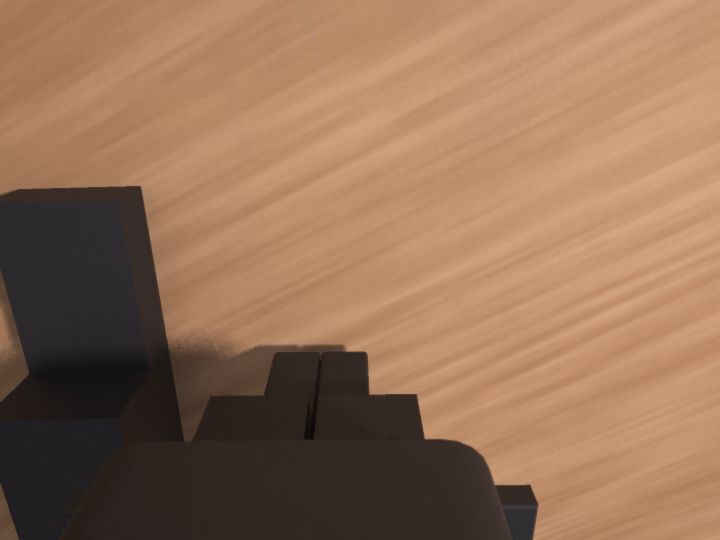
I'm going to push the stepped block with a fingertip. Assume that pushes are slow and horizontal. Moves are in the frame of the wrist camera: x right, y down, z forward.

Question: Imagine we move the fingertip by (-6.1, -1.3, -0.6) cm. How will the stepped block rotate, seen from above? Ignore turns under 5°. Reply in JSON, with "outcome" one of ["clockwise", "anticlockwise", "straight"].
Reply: {"outcome": "anticlockwise"}

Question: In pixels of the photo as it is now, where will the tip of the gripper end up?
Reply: (103, 321)

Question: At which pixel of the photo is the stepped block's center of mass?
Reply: (93, 382)

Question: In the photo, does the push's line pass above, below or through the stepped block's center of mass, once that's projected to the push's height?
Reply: Above it

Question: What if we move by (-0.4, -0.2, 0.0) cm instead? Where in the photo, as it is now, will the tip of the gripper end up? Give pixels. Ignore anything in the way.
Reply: (308, 358)
